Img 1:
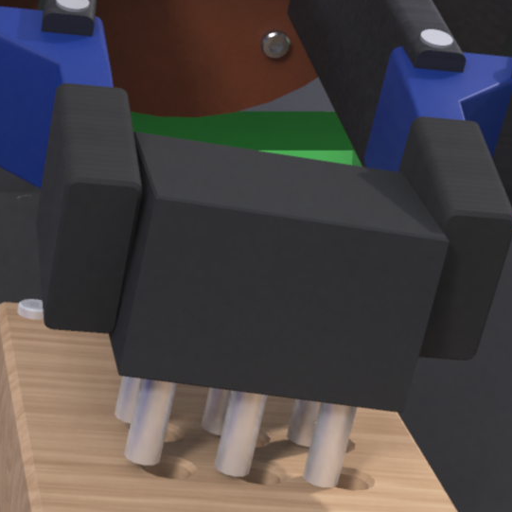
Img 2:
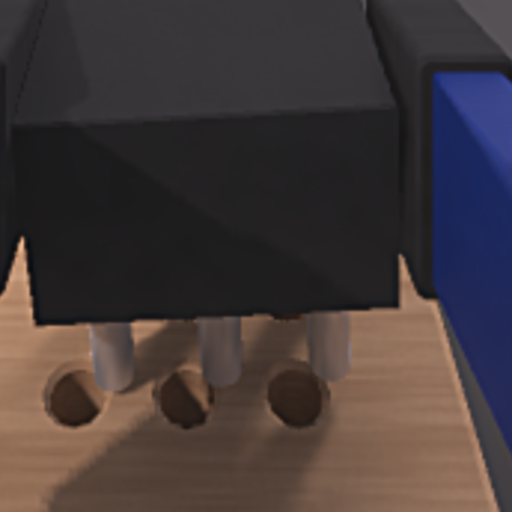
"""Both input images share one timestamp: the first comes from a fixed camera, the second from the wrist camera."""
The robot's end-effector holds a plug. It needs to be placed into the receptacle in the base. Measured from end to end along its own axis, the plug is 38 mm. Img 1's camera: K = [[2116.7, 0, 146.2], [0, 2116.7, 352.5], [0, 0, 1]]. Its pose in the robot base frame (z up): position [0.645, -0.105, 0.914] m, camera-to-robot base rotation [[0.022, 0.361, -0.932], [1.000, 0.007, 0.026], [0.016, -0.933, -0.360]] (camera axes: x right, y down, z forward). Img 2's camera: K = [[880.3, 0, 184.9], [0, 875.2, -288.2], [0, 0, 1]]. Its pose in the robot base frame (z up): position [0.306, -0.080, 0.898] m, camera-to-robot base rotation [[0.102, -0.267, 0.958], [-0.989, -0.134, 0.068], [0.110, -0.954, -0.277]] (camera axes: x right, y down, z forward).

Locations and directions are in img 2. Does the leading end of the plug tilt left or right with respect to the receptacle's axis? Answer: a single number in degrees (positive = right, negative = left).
3.7

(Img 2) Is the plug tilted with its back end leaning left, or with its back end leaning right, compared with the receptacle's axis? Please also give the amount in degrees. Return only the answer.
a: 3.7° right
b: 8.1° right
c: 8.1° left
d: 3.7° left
d

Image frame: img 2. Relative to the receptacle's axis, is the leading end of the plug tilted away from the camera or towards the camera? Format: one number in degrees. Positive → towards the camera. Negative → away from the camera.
2.9

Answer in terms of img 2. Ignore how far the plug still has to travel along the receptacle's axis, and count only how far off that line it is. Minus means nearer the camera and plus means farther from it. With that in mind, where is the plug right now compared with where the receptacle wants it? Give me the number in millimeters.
+2 mm

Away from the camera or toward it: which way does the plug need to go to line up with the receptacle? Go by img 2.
toward
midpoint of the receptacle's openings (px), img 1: (250, 454)
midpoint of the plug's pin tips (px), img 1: (224, 447)
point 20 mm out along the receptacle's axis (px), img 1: (271, 314)
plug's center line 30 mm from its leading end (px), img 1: (273, 238)
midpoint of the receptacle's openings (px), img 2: (186, 340)
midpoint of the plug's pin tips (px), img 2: (219, 318)
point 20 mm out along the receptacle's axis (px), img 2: (186, 203)
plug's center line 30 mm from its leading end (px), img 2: (205, 98)
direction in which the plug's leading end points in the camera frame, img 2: [0.06, 0.97, 0.23]
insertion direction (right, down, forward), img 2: [0.00, 0.96, 0.28]
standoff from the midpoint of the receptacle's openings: 1 mm
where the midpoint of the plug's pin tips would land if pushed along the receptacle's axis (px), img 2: (219, 327)
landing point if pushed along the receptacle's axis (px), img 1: (223, 457)

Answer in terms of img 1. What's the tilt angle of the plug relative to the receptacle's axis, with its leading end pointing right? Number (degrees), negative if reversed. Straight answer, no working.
-4.2

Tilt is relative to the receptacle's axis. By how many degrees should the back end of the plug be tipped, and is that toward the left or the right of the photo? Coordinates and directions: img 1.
4.2°, toward the left.

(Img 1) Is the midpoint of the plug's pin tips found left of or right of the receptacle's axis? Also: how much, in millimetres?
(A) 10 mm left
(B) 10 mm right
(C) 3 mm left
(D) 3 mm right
C

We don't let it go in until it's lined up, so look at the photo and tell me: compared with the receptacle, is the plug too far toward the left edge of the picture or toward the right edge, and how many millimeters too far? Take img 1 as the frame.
Toward the left edge, 3 mm
